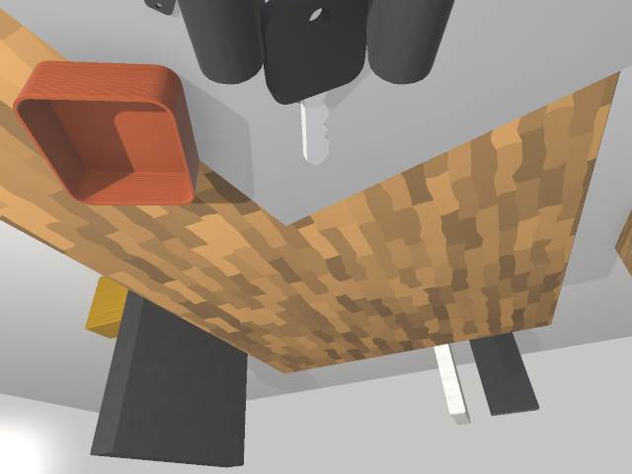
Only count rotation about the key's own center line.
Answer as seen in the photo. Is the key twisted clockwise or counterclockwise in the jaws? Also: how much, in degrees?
Counterclockwise, 26°
